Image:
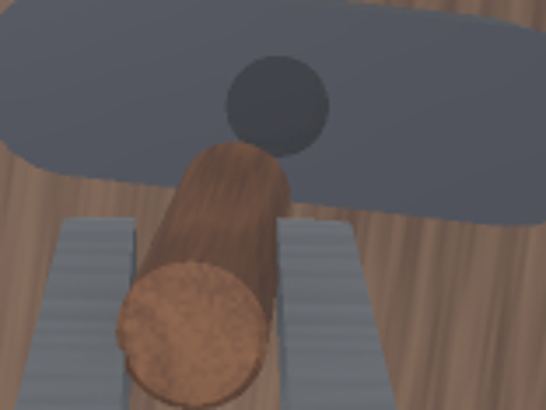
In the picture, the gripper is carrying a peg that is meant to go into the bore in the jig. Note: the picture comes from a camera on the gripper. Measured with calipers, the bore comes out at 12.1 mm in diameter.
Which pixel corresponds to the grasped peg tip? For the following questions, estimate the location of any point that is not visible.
(235,195)
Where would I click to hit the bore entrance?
(277,106)
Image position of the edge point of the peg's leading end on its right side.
(283,196)
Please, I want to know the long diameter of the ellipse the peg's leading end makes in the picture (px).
98
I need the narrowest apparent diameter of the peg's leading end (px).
94
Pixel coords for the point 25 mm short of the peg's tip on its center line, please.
(218,249)
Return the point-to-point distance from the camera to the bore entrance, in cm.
21.7 cm
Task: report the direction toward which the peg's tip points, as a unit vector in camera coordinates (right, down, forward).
[0.16, -0.11, 0.98]
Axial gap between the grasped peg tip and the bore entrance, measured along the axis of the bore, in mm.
Hard to tell when looking along the axis: probably 5 to 28 mm. A side view would help.
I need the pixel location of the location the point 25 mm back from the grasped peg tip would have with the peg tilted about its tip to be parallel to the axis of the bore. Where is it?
(244,235)
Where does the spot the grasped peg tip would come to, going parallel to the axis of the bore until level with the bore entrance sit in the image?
(228,166)
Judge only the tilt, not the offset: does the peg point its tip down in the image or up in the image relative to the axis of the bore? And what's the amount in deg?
3° up
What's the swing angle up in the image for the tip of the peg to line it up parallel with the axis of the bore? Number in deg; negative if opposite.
-3
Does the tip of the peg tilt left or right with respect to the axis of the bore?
right
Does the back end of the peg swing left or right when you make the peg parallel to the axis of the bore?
right
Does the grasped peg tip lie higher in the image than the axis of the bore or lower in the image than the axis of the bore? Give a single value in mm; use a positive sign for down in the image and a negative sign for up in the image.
7
